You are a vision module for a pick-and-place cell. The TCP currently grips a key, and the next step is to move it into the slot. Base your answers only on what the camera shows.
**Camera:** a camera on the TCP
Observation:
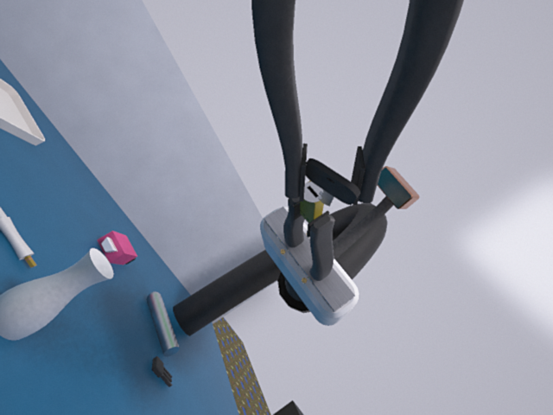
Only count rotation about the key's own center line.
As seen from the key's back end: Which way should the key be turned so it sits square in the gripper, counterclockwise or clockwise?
counterclockwise
